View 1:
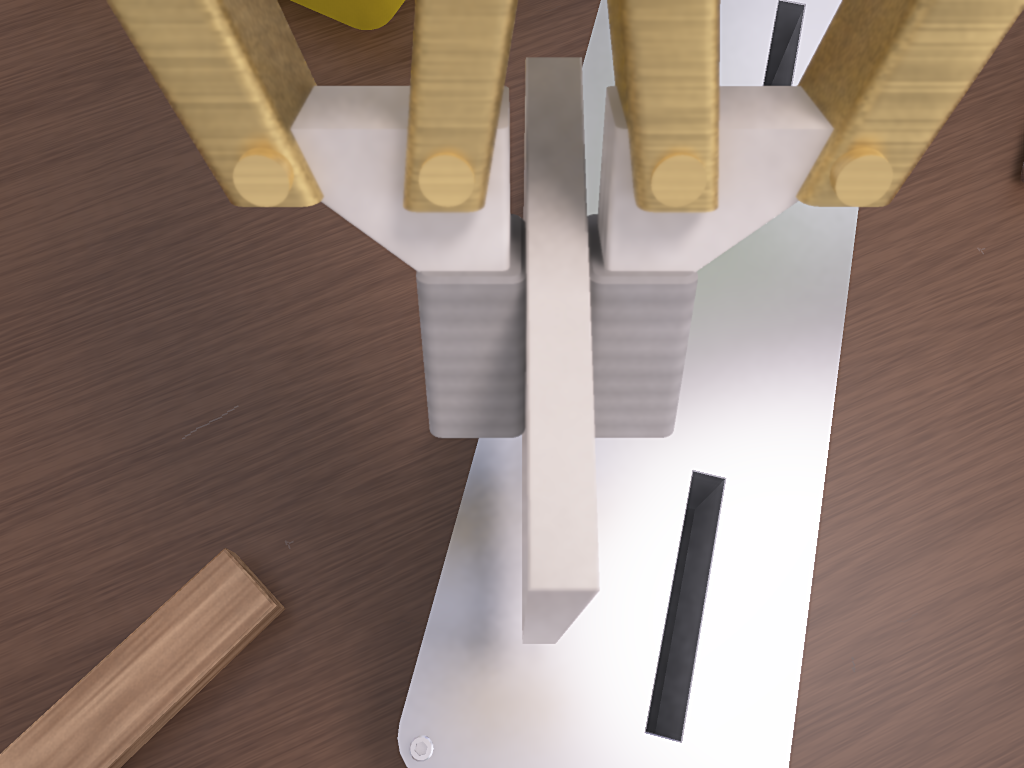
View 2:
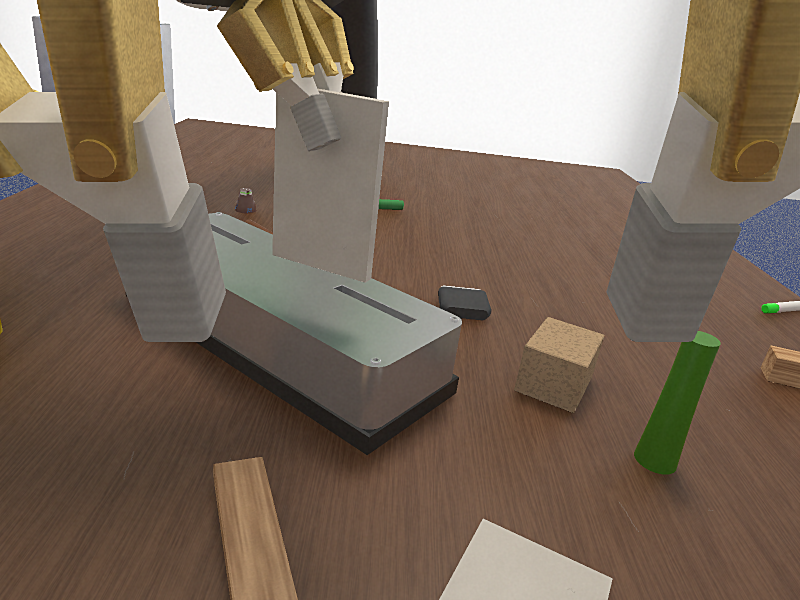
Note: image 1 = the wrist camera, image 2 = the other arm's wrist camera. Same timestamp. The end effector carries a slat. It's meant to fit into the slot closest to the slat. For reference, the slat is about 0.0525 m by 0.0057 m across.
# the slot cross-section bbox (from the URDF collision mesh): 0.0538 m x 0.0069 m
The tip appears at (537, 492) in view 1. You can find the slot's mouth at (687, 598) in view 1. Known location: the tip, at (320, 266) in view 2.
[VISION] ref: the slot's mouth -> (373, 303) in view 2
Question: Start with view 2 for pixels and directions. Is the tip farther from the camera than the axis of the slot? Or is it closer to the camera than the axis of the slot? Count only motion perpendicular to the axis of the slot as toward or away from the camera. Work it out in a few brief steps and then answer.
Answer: View 2: tip at (320, 266), slot at (373, 303)
View 1: tip at (537, 492), slot at (687, 598)
Let g be the gap along the axis, d the offset away from view 2's camera, and s the offset to the right in view 2
s ≈ -28.6 mm
In view 2 it looks 14.8 mm out along the axis: 0.9 g + 0.44 d + 0.02 s = 14.8
In view 1 it looks -14.4 mm out along the axis: 0.22 g + 0.98 d + 0.01 s = -14.4
Solving: g = 27.1 mm, d = -20.5 mm
Answer: Closer
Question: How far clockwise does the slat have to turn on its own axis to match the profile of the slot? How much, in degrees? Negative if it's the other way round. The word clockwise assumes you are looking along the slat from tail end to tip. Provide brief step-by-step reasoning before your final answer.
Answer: Across its tip, its midline runs from (275, 253) to (368, 281)
Matched to the slot, that would run from (284, 250) to (360, 285)
So it's rolled about 14° counterclockwise
Answer: 14
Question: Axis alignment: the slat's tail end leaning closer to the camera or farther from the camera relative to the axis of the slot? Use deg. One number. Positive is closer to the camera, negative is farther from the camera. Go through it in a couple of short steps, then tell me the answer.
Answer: Tip at (320, 266)
50 mm back along its center line: (326, 164)
If it were straight, that would be at (326, 164)
The difference has a component of 0.0 px farther from the camera
At about 0.53 px/mm, that's 0.0 / 0.53 = 0.0 mm
Its tail end leans asin(0.0 / 50) = 0° that way
Answer: 0
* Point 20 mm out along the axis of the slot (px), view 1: (708, 587)
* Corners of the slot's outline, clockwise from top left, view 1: (693, 471), (725, 478), (681, 741), (645, 731)
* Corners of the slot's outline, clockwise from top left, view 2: (333, 287), (342, 284), (416, 319), (408, 323)
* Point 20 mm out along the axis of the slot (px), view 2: (377, 269)
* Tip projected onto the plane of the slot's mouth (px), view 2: (317, 316)
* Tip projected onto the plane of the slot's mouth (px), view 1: (534, 521)
